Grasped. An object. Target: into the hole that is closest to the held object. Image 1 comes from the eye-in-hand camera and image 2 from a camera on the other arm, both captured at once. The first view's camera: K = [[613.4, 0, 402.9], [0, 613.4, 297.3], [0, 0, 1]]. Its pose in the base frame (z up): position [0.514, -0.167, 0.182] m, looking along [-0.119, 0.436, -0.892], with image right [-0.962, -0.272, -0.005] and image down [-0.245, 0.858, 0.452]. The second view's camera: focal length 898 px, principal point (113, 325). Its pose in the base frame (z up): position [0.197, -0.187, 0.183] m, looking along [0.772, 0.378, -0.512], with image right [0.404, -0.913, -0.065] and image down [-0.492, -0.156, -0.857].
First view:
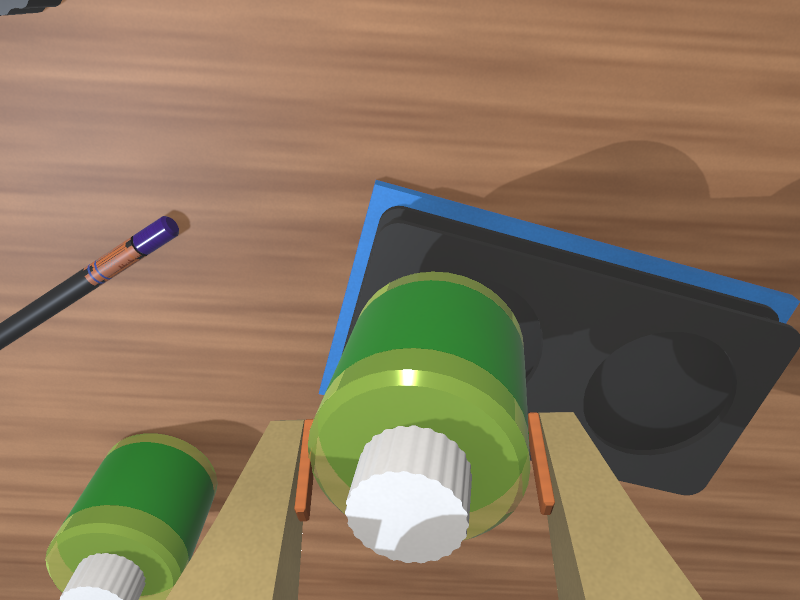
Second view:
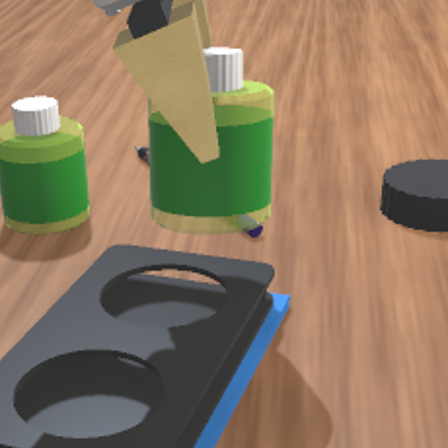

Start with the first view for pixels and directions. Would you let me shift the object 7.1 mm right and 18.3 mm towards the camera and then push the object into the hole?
No. That move goes the wrong way. Tilt the object's rear end 8 degrees right, pivoting on its leading end. Move the object 7.1 mm right and 18.3 mm away from the camera. Then slide it straight in.
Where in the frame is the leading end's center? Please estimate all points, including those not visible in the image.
(438, 345)
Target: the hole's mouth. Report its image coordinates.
(464, 348)
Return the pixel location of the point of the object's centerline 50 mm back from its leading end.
(412, 483)
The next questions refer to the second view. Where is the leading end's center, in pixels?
(210, 219)
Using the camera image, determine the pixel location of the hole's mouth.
(163, 293)
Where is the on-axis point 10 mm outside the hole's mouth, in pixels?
(162, 269)
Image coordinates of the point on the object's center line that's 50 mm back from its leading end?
(210, 78)
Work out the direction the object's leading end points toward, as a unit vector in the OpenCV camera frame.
[0.04, 0.92, 0.39]
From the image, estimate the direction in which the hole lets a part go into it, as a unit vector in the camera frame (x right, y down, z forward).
[0.06, 0.86, 0.51]
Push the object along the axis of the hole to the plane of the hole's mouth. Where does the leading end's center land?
(211, 281)
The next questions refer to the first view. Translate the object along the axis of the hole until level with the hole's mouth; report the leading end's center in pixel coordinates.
(434, 299)
